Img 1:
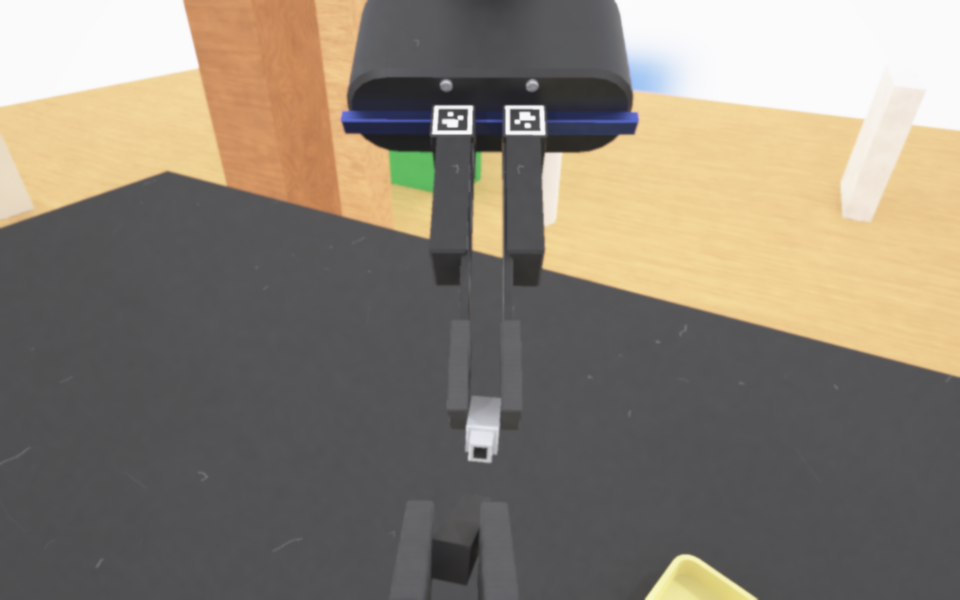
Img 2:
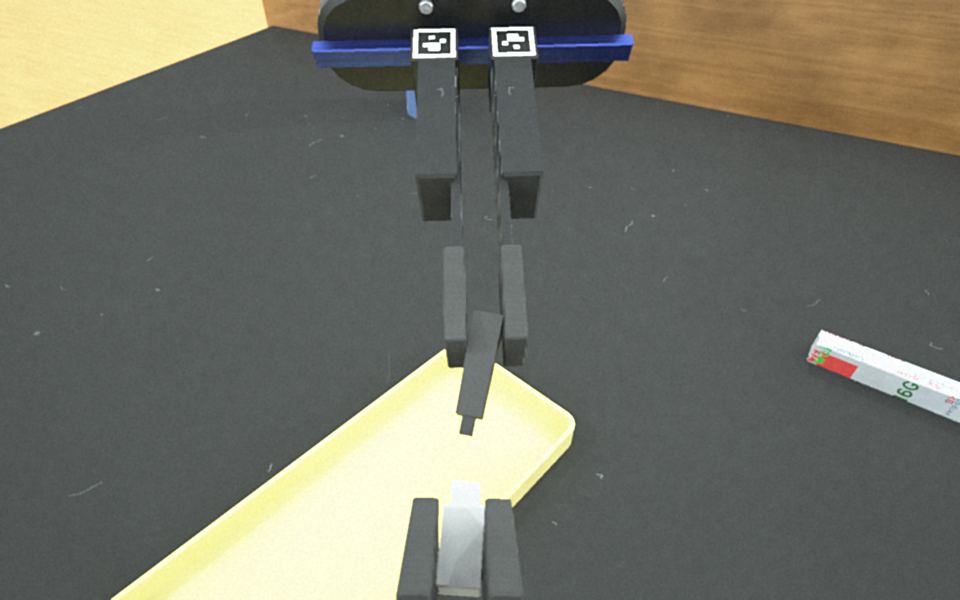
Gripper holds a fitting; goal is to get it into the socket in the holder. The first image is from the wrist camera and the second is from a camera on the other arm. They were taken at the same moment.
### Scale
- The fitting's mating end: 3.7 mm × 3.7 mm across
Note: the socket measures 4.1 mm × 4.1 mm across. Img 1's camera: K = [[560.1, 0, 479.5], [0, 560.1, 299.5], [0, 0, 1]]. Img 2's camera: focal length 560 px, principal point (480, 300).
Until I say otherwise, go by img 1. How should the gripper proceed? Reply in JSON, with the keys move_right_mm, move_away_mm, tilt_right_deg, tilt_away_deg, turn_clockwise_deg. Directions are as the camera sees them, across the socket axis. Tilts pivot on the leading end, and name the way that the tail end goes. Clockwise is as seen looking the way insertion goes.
{"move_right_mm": -1.9, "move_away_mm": -4.6, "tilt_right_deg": 9, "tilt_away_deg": 19, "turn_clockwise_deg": 0}
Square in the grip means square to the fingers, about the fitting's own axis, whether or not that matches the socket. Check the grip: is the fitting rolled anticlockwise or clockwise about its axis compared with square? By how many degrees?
4° clockwise
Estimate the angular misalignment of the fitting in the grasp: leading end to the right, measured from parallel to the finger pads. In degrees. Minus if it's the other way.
+13
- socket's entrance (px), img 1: (480, 453)
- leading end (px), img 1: (481, 502)
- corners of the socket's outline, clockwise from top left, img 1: (473, 446), (487, 447), (486, 459), (473, 458)
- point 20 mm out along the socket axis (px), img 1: (474, 500)
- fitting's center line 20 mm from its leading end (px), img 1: (464, 533)
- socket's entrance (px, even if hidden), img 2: (466, 485)
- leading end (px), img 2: (465, 435)
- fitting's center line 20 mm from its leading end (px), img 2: (479, 364)
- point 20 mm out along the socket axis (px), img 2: (472, 412)
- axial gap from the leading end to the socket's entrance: 15.2 mm
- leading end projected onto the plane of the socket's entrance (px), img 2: (461, 491)
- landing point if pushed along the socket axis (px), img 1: (485, 466)
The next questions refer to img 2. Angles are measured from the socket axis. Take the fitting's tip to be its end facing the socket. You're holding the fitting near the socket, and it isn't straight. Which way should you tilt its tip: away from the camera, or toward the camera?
toward
